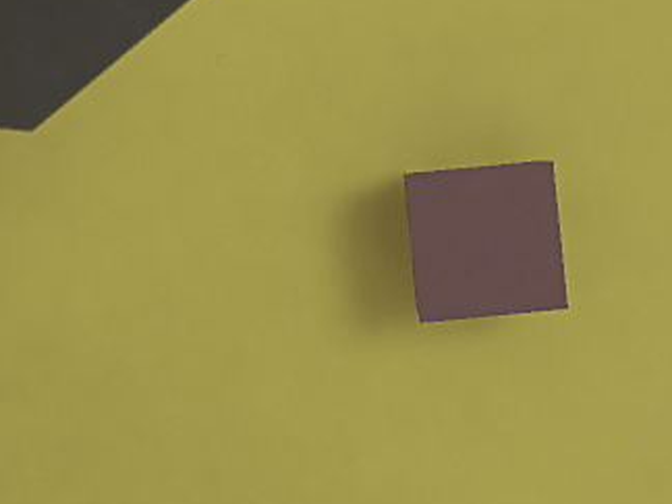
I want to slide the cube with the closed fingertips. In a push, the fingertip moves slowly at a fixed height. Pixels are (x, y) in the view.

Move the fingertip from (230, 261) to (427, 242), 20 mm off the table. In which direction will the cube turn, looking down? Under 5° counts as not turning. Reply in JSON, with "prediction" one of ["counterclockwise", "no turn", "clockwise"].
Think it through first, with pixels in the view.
In the view, it goes mostly right.
The center of mass is at (481, 237).
The push's line passes through the center of mass.
Pushing right, through the center of mass, slides it with almost no turn.
Answer: {"prediction": "no turn"}
